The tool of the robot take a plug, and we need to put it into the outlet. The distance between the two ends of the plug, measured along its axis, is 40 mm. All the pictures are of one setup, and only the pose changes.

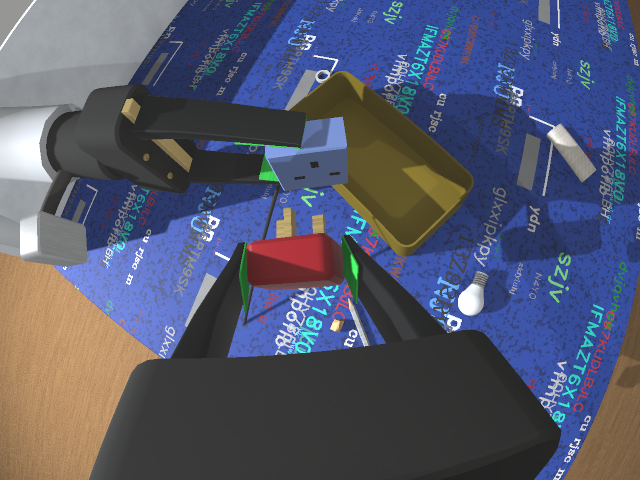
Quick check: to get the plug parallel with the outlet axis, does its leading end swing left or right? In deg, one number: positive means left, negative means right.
2
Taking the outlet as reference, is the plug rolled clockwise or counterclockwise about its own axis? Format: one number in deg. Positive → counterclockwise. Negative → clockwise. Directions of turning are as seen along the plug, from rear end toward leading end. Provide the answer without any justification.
11
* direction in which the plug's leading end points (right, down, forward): [-0.05, -0.96, 0.26]

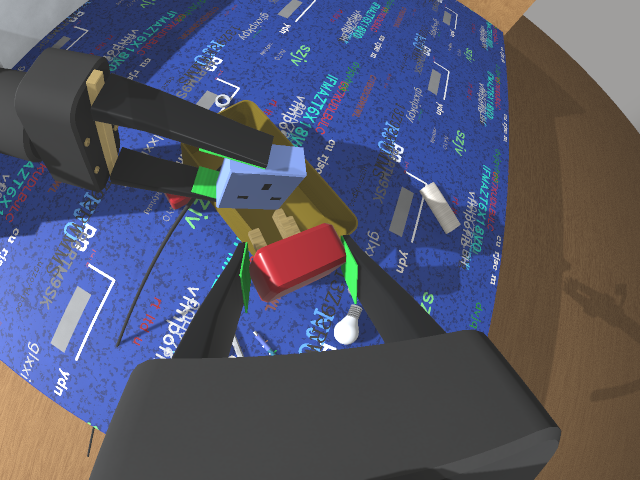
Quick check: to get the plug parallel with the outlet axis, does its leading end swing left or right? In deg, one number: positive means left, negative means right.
-21
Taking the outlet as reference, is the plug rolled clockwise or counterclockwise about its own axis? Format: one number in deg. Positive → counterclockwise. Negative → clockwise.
3
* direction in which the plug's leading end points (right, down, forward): [-0.45, -0.87, 0.20]

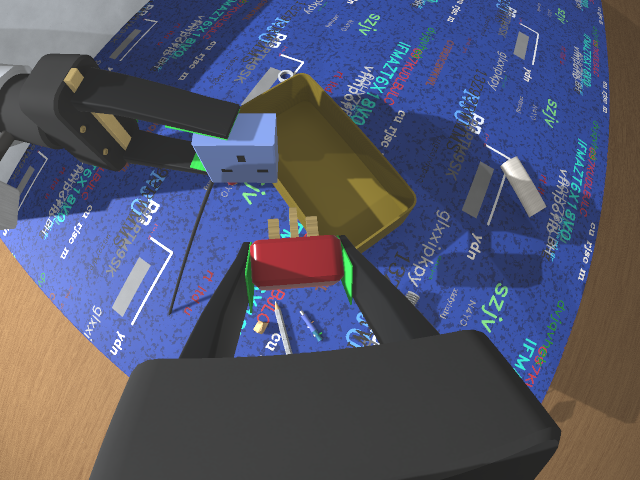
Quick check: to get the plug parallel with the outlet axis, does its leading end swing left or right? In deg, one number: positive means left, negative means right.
-5
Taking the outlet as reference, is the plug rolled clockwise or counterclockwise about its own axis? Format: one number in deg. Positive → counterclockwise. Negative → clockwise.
0
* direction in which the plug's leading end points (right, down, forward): [-0.09, -0.97, 0.23]
